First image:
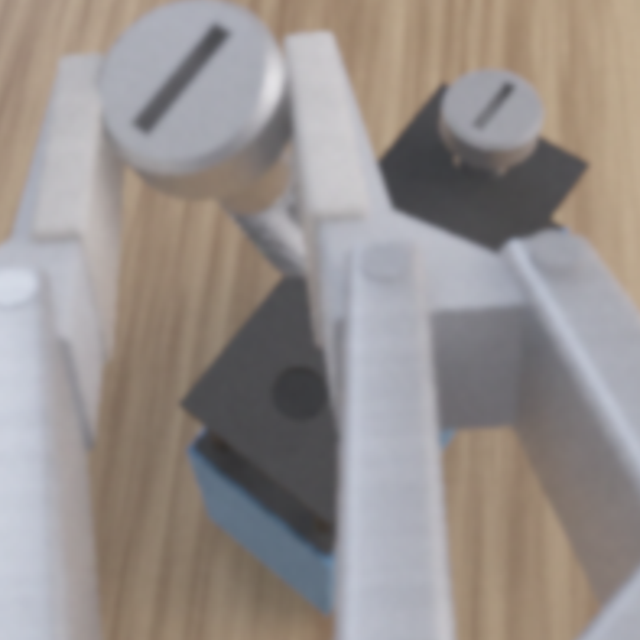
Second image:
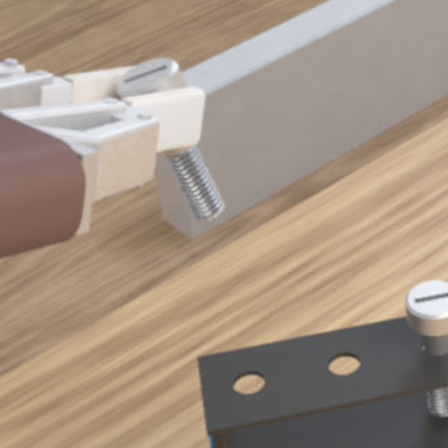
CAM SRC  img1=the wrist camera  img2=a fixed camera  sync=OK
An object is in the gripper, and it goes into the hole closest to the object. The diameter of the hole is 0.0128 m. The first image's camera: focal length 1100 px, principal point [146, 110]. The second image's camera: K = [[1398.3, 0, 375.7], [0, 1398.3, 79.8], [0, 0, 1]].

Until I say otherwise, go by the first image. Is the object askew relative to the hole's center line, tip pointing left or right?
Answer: right
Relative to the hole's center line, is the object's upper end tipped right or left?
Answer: left
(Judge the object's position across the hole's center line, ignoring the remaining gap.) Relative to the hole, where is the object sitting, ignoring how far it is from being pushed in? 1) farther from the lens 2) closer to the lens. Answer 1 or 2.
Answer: 2
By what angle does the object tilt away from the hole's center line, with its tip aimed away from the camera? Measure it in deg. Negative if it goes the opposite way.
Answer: 7
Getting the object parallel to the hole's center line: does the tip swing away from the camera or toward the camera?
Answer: toward
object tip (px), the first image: [298, 242]
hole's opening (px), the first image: [299, 393]
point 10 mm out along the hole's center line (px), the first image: [298, 378]
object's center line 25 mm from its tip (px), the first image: [258, 186]
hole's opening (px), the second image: [248, 382]
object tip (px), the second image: [210, 211]
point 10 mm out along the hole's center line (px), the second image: [245, 363]
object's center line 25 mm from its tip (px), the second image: [183, 156]
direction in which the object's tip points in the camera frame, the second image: [0.32, 0.83, 0.45]
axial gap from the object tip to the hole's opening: 88.0 mm
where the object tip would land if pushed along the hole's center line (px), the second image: [242, 389]
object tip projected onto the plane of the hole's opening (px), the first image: [303, 413]
